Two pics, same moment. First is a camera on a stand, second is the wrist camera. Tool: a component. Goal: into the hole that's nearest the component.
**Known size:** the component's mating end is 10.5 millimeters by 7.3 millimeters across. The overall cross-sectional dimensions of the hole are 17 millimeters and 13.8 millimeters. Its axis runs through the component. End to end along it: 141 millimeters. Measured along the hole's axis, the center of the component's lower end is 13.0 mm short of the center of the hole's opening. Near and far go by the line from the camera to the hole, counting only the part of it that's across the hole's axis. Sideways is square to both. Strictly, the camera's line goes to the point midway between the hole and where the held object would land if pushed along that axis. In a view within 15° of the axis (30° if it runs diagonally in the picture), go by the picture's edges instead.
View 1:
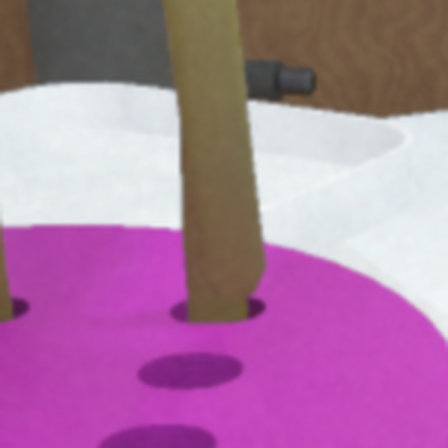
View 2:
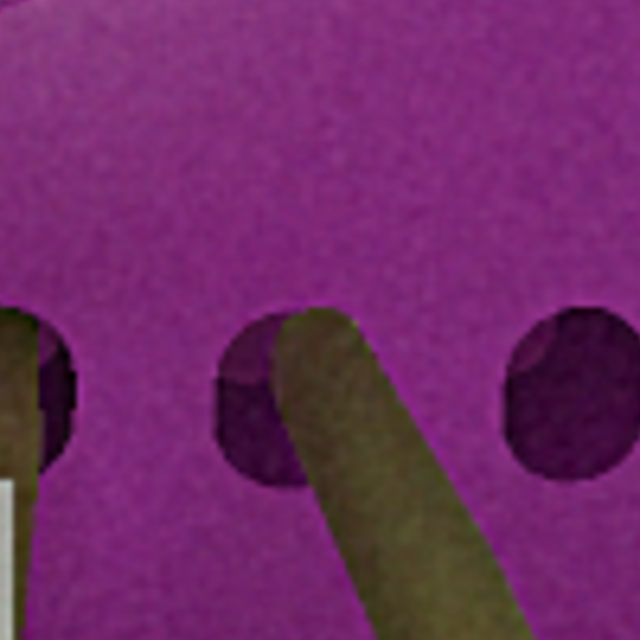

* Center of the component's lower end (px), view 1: (236, 292)
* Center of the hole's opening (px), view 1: (190, 370)
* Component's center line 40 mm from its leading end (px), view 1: (204, 39)
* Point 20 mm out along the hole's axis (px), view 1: (180, 251)
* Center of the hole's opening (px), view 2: (291, 401)
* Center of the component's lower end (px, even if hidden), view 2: (310, 352)
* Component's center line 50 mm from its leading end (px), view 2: (438, 603)
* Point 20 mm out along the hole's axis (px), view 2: (322, 471)
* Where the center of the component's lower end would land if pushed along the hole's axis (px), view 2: (291, 314)
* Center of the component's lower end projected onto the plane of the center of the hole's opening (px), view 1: (241, 369)
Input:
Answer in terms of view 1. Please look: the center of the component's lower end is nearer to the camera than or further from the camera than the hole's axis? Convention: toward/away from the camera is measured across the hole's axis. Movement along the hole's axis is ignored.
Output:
Nearer
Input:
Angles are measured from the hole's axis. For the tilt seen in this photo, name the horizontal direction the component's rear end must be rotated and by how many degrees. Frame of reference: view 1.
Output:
Right, 3°
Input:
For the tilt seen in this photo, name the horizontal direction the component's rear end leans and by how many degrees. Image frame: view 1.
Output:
Left, 3°
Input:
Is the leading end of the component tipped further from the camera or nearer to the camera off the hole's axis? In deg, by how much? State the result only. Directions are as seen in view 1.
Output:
Further, 1°
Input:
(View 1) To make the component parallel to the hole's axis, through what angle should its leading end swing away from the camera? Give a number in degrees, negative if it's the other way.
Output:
-1
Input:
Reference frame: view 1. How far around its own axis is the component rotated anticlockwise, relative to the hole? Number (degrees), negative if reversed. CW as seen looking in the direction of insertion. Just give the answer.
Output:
2
